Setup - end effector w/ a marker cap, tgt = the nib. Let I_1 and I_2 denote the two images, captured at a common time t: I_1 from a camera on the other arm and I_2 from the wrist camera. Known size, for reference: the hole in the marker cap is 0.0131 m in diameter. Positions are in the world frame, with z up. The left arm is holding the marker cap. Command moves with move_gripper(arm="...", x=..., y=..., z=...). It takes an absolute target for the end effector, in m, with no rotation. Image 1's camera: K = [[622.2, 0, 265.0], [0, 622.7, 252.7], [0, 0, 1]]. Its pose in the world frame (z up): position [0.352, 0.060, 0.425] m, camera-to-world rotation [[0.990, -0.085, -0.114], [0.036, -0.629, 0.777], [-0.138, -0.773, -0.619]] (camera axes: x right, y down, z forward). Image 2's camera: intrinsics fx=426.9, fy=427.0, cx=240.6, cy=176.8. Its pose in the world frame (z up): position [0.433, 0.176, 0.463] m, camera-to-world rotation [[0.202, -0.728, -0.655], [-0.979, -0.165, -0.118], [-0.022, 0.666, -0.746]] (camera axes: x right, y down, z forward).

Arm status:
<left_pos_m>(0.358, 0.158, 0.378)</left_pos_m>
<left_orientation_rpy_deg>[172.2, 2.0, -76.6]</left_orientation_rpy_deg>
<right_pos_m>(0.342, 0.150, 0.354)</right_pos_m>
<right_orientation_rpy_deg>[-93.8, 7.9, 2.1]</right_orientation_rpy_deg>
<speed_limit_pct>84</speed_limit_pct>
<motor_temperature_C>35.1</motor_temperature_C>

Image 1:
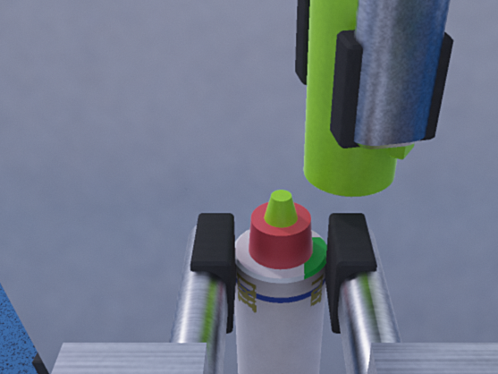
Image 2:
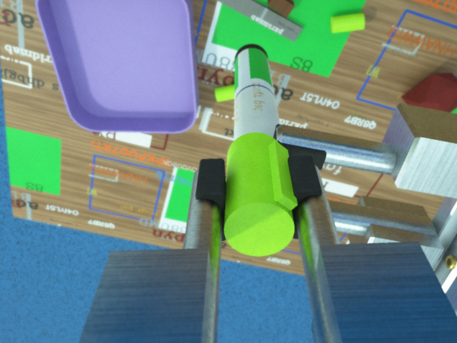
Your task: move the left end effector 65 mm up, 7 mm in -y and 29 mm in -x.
move_gripper(arm="left", x=0.329, y=0.151, z=0.443)
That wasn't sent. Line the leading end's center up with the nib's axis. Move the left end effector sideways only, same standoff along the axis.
move_gripper(arm="left", x=0.346, y=0.153, z=0.380)
